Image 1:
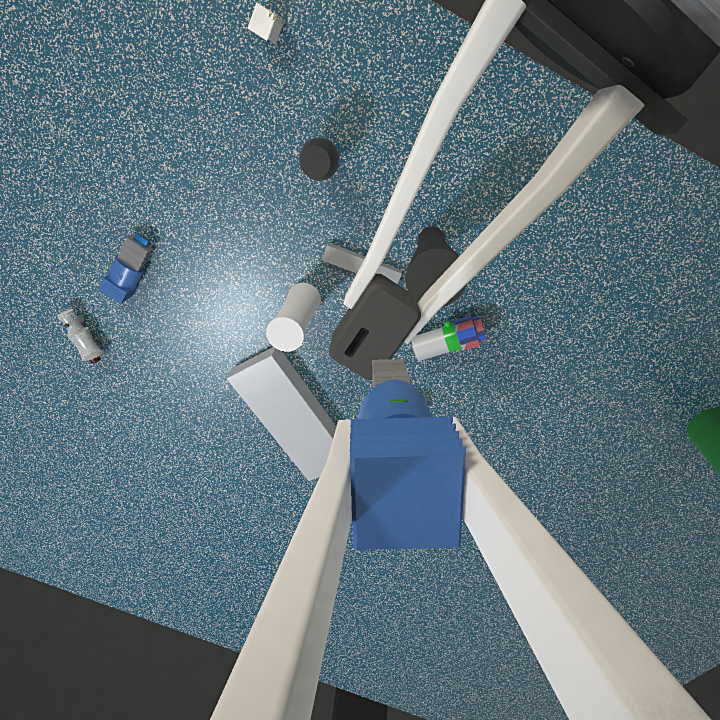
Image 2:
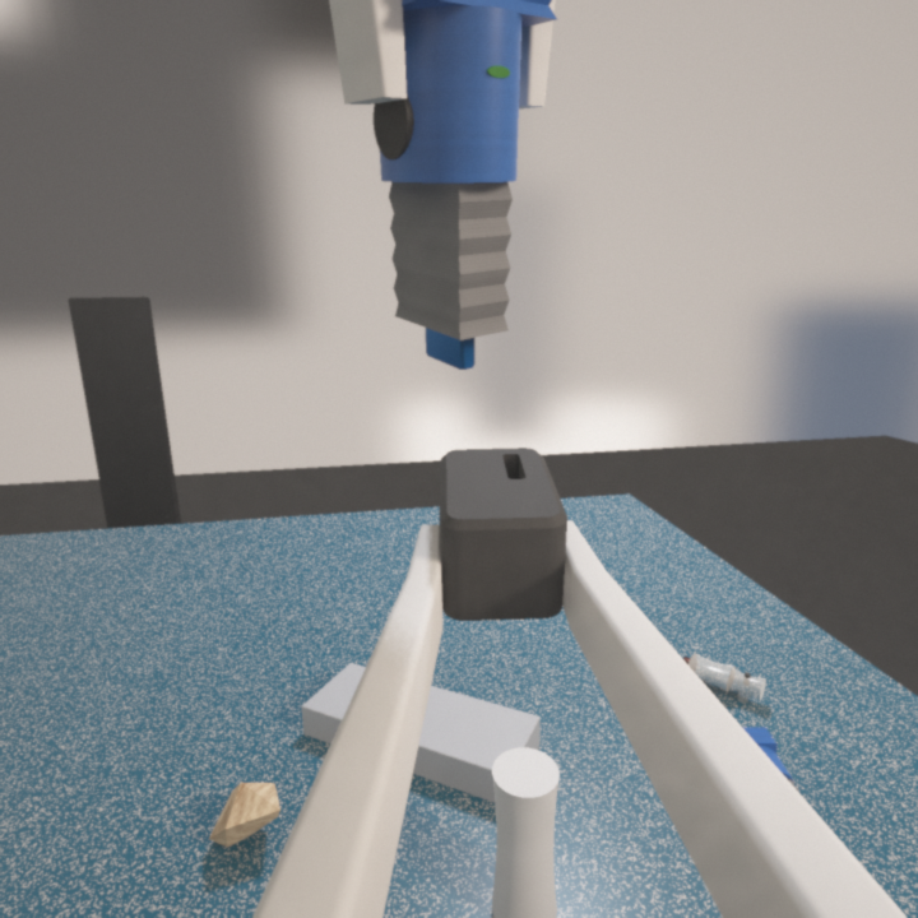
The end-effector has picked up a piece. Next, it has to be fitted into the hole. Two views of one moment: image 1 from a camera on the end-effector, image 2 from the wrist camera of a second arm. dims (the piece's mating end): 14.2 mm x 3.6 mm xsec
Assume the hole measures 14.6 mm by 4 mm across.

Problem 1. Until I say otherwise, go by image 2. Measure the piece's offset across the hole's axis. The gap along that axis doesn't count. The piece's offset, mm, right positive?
-14 mm

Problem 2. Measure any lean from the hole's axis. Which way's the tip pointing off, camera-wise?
Away from the camera.

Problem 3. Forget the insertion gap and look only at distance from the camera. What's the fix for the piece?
Move it away from the camera.

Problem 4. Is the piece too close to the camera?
Yes.
